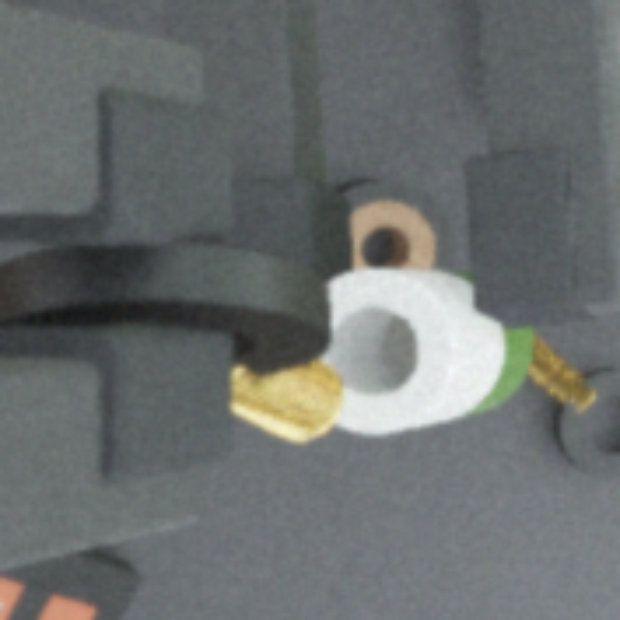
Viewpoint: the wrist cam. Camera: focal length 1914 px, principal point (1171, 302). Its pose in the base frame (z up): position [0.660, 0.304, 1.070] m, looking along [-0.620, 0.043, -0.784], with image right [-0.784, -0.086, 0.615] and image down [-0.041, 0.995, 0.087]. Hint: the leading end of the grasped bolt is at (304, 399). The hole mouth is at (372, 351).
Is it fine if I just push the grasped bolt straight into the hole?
Not yet. Tilt the grasped bolt's tail end 16° down in the image and 2° away from the camera, pivoting on its leading end. Shift the grasped bolt 3.9 mm up in the image and 3.1 mm towards the camera. Then push it straight in.
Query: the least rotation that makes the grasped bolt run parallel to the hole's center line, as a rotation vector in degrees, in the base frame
[-13, -1, 10]
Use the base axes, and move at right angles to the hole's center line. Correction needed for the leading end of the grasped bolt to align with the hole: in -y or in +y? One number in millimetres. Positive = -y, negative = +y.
4.4
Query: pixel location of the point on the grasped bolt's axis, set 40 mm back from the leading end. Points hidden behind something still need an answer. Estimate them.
(96, 279)
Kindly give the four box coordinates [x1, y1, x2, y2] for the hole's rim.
[326, 306, 418, 396]
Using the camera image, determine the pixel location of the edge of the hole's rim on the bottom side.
(378, 396)
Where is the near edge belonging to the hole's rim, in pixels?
(418, 345)
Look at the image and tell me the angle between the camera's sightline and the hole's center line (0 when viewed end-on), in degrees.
20°
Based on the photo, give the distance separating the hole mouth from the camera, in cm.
20.8 cm
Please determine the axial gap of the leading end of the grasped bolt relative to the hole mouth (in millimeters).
10.4 mm
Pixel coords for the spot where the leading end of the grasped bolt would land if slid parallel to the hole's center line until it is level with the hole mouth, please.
(346, 393)
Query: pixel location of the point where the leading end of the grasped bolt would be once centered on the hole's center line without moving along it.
(332, 355)
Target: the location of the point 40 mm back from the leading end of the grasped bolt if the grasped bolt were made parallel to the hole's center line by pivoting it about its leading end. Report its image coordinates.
(84, 432)
